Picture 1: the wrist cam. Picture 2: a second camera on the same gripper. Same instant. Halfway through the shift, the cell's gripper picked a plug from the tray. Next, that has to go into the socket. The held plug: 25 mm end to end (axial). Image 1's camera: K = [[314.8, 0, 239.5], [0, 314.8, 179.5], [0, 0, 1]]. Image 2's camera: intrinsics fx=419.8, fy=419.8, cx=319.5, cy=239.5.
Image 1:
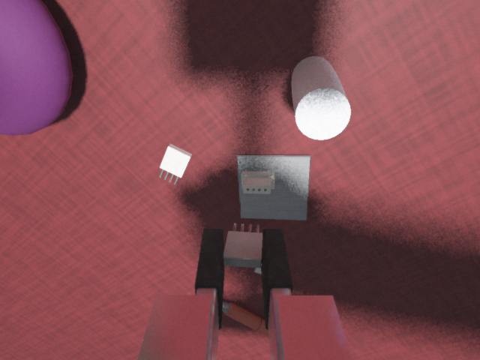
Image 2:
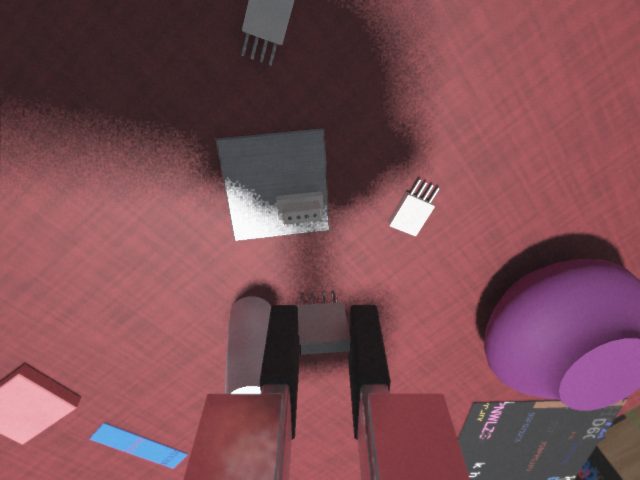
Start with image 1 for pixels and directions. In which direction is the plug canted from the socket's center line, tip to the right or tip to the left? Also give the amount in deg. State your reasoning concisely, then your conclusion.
Tip at [246, 225]
20 mm back along its center line: [243, 254]
If it were straight, that would be at [241, 256]
The difference has a component of 1.6 px to the right
At about 2.46 px/mm, that's 1.6 / 2.46 = 0.7 mm
Its back end leans asin(0.7 / 20) = 2° that way, so its tip points to the left
So: 2 degrees left

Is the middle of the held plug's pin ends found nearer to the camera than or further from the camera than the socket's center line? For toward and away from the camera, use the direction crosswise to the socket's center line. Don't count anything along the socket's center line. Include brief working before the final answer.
Image 1: tip at [246, 225], socket at [256, 190]
Image 2: tip at [317, 292], socket at [302, 217]
Let g be the gap along the axis, d the offset away from image 1's camera, and s the offset to the right in image 1
s ≈ -2.0 mm
In image 1 it looks 16.7 mm out along the axis: 0.55 g + 0.84 d + 0.01 s = 16.7
In image 2 it looks 26.4 mm out along the axis: 0.45 g - 0.86 d - 0.25 s = 26.4
Solving: g = 42.5 mm, d = -7.9 mm
So: Nearer

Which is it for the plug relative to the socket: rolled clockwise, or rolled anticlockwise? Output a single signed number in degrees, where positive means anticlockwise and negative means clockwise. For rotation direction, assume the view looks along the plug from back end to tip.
-3

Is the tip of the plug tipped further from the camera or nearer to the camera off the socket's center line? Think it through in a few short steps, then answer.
Tip at [246, 225]
20 mm back along its center line: [243, 254]
If it were straight, that would be at [241, 256]
The difference has a component of 2.3 px nearer to the camera
At about 1.78 px/mm, that's 2.3 / 1.78 = 1.3 mm
Its back end leans asin(1.3 / 20) = 4° that way, so its tip points further from the camera
So: Further

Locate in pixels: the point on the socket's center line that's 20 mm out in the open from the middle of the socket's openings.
[253, 210]

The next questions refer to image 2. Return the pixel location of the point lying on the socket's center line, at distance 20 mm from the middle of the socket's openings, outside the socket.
[307, 240]

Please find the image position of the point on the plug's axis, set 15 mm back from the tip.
[322, 323]

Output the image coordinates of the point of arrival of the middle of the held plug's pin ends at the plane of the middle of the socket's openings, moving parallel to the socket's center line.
[305, 233]

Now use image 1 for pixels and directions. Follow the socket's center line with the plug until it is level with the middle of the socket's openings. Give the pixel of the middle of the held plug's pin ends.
[255, 178]

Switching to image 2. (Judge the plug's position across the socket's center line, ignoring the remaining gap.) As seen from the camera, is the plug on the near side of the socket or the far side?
far

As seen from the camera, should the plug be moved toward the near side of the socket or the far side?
near

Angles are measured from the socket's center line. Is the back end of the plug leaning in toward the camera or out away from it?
away
